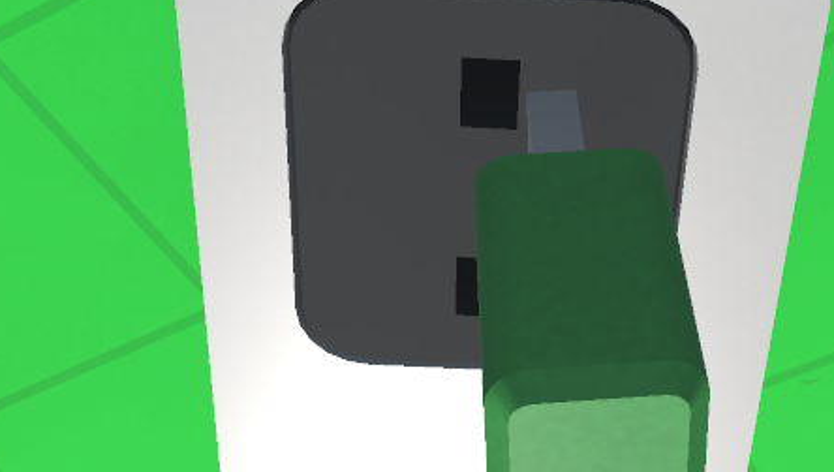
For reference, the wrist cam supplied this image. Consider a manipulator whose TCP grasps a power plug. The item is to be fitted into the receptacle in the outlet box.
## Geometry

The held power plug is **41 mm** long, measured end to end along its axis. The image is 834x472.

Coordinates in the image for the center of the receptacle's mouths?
(485, 195)

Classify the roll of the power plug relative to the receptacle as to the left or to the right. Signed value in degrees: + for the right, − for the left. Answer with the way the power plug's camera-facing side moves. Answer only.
-3.8

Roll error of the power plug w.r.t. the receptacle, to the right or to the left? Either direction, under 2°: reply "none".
left

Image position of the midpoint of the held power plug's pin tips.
(553, 221)

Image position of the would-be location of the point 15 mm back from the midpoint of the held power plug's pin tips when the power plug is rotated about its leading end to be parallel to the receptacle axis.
(549, 346)

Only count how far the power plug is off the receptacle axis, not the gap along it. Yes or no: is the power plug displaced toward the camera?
Yes

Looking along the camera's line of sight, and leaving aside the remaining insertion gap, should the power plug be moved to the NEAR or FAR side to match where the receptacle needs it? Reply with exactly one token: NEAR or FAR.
FAR

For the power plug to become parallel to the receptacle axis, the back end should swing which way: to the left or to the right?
left

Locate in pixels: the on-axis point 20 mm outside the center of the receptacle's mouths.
(470, 359)

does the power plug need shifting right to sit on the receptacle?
no

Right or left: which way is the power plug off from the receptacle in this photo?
It's off to the right.
